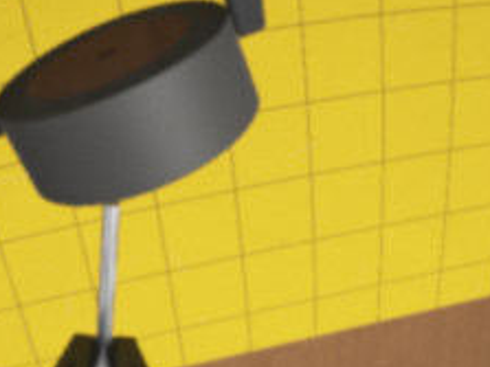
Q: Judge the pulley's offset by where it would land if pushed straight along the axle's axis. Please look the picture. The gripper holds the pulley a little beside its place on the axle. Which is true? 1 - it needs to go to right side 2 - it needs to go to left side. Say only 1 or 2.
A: 2
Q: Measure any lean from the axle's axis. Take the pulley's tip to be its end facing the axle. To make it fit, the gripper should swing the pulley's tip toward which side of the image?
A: Left
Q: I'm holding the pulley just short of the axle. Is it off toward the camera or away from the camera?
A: It's off away from the camera.
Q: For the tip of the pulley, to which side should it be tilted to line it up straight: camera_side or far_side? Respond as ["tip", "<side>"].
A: ["tip", "camera_side"]
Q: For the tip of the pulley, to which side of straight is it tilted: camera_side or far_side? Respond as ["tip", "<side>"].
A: ["tip", "far_side"]
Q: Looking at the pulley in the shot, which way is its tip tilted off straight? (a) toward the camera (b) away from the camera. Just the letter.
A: b
